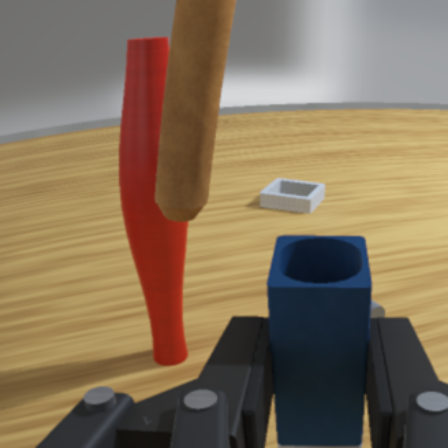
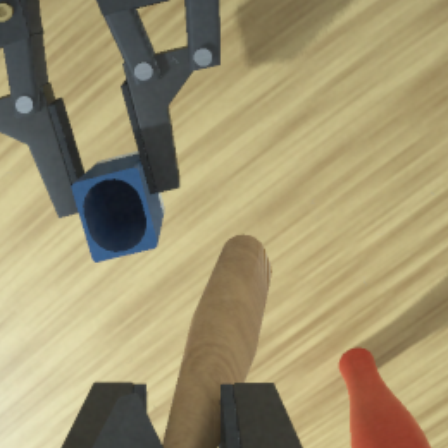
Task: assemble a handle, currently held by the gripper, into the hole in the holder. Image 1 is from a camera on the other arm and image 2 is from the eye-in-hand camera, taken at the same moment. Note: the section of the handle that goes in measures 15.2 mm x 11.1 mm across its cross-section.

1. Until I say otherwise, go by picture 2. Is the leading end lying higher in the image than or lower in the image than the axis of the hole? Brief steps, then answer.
Leading end at (248, 258), hole at (114, 215)
Gap along the axis ≈ 2.1 mm
Pushed straight in, it lands at (247, 256)
Its miss has a component of 41.3 px down in the image
Scale that way ≈ 3.82 px/mm
Offset = 41.3 / 3.82 = 10.8 mm
So: lower
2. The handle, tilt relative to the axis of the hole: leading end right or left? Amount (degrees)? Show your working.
Leading end at (248, 258)
50 mm back along its center line: (221, 343)
If it were straight, that would be at (269, 330)
The difference has a component of 46.6 px left
At about 5.42 px/mm, that's 46.6 / 5.42 = 8.6 mm
Its tail end leans asin(8.6 / 50) = 10° that way, so its leading end points right
So: right, 10°
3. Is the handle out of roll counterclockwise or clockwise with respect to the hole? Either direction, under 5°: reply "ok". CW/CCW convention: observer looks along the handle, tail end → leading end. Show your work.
Across its leading end, its midline runs from (236, 262) to (260, 254)
Matched to the hole, that would run from (235, 260) to (261, 256)
So it's rolled about 8° counterclockwise
So: counterclockwise
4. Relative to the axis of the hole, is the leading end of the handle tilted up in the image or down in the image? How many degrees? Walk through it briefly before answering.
Leading end at (248, 258)
50 mm back along its center line: (221, 343)
If it were straight, that would be at (269, 330)
The difference has a component of 14.9 px down in the image
At about 5.02 px/mm, that's 14.9 / 5.02 = 3.0 mm
Its tail end leans asin(3.0 / 50) = 3° that way, so its leading end points up in the image
So: up, 3°
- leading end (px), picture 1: (180, 213)
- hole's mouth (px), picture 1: (320, 258)
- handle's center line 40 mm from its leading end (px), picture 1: (202, 24)
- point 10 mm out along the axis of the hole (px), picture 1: (320, 206)
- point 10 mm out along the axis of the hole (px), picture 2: (110, 224)
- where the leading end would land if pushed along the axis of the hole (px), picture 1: (181, 223)
